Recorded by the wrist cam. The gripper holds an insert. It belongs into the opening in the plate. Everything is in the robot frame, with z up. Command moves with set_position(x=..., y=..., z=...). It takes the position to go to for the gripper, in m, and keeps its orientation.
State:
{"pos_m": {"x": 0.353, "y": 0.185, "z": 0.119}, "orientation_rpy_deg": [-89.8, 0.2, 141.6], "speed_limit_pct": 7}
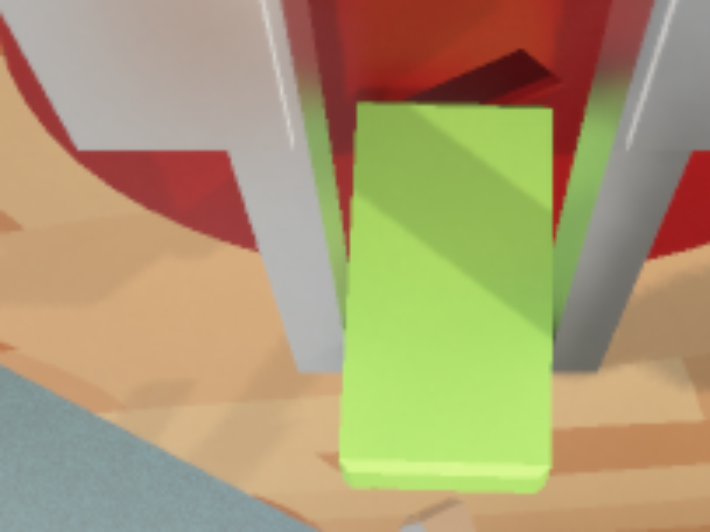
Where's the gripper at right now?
{"x": 0.353, "y": 0.185, "z": 0.119}

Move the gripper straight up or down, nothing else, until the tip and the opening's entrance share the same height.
set_position(x=0.353, y=0.185, z=0.117)

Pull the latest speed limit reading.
7%

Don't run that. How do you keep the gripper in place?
set_position(x=0.353, y=0.185, z=0.119)
